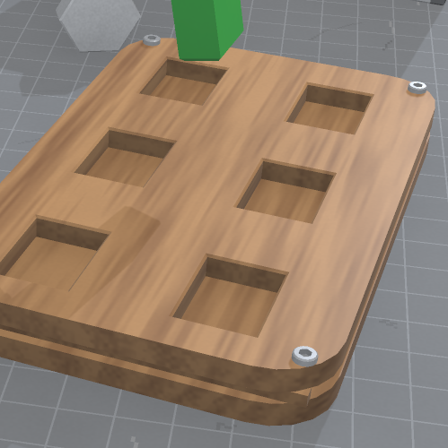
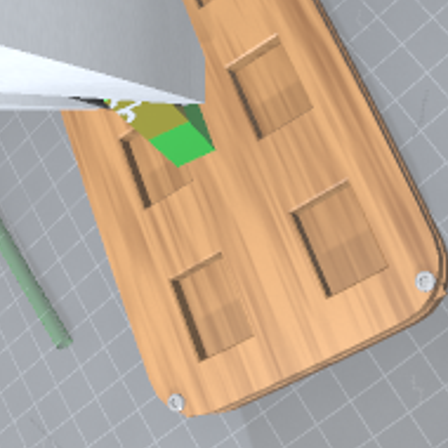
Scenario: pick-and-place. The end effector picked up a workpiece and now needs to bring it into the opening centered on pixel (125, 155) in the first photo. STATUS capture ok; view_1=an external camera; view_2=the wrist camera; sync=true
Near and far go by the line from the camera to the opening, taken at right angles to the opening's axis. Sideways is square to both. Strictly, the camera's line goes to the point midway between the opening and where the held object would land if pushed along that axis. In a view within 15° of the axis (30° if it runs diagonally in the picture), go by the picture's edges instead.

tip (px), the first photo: x=212, y=48
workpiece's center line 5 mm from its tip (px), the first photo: x=209, y=26
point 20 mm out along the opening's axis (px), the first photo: x=129, y=71
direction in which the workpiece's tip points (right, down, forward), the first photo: [0.17, 0.87, 0.45]
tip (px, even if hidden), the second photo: x=187, y=129
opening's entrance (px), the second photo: x=267, y=86
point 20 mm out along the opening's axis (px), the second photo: x=228, y=59
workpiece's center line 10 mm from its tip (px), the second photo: x=170, y=112
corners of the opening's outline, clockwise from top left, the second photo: x=226, y=67, x=276, y=34, x=311, y=106, x=258, y=139
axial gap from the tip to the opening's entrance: 23.3 mm
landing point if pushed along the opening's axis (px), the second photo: x=236, y=154
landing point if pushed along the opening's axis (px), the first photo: x=203, y=146
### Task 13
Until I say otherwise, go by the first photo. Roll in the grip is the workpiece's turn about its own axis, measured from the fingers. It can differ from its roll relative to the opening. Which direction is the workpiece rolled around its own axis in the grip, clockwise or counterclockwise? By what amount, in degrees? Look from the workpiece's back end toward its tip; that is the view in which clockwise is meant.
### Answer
24° counterclockwise
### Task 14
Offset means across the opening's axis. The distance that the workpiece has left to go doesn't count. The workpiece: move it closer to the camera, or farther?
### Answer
Closer
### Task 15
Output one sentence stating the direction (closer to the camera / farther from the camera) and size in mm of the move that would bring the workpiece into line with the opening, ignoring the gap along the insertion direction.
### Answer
Move it 6.9 mm closer to the camera.
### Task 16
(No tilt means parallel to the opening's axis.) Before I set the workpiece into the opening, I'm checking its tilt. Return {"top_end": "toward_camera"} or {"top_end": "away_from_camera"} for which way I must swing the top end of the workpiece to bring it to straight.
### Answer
{"top_end": "toward_camera"}
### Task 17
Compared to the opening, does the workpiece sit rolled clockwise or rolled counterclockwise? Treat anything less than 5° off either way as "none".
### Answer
none
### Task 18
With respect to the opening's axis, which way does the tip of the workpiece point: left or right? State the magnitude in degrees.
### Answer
11° right
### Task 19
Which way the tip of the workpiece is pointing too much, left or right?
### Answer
It points too much to the right.
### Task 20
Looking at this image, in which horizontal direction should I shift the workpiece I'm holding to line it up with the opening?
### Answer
To the left.
